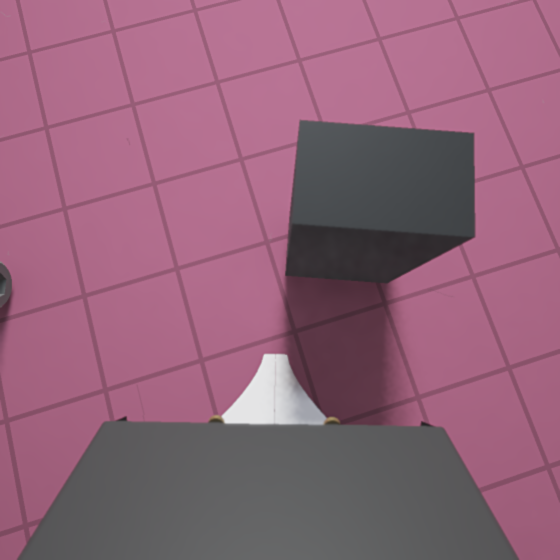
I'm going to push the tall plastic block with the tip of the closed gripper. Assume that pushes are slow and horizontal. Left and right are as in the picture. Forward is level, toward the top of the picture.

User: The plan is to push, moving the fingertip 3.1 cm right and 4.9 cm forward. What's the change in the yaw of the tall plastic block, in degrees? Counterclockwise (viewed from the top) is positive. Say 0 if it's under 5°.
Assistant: 0

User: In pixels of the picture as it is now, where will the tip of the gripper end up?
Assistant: (339, 255)
